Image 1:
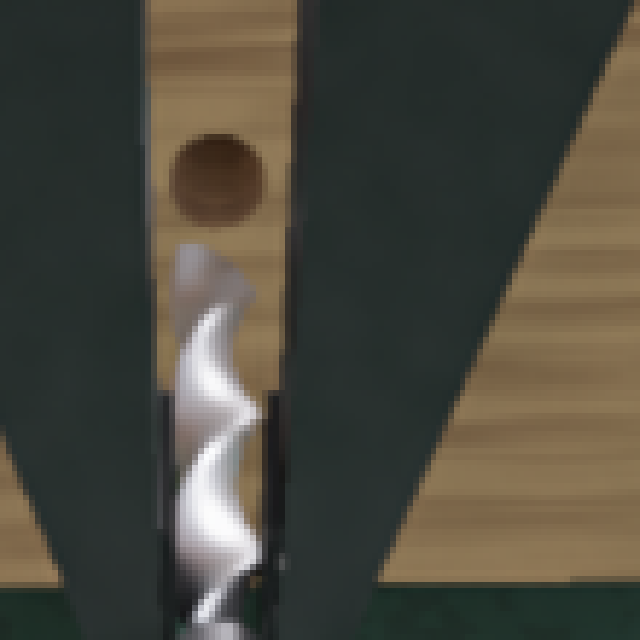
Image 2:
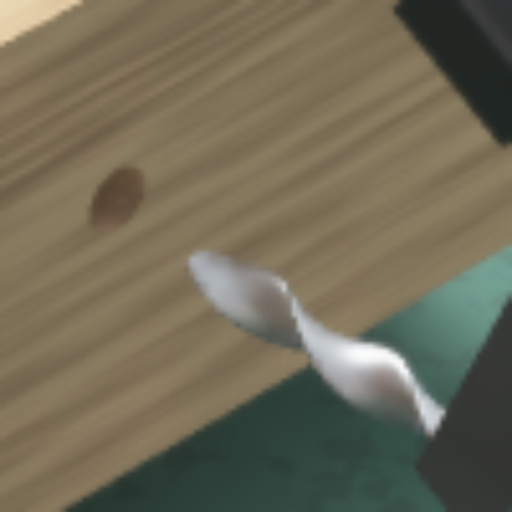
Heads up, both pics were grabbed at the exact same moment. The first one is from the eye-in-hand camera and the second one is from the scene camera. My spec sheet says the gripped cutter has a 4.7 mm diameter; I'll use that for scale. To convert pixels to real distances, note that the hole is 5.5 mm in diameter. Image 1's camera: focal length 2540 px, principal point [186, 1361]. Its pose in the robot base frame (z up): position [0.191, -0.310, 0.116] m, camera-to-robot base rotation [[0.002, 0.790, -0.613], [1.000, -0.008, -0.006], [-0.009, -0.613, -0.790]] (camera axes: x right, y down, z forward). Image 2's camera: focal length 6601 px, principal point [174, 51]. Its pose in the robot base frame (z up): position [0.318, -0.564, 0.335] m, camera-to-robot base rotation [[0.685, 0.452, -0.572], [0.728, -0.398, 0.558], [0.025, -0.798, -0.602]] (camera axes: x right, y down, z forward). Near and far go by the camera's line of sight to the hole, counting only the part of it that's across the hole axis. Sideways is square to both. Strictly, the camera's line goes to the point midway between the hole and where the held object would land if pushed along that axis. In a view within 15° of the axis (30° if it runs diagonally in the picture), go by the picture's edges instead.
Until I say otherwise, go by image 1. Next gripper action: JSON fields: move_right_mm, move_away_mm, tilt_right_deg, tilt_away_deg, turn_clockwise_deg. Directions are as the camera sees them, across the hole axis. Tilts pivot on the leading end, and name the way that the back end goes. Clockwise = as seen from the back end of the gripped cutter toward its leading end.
{"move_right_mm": 0.4, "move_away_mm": 0.0, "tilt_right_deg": 0, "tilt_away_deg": 0, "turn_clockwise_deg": 0}
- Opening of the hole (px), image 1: [216, 181]
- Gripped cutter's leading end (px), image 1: [211, 271]
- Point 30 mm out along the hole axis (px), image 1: [222, 489]
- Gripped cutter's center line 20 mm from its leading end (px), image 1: [215, 485]
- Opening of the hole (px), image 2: [117, 199]
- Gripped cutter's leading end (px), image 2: [206, 265]
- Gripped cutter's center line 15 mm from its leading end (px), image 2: [355, 367]
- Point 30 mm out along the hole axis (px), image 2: [414, 402]
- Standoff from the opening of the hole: 9.6 mm
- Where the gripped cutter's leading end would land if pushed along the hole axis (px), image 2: [113, 201]
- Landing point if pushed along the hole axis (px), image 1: [210, 181]
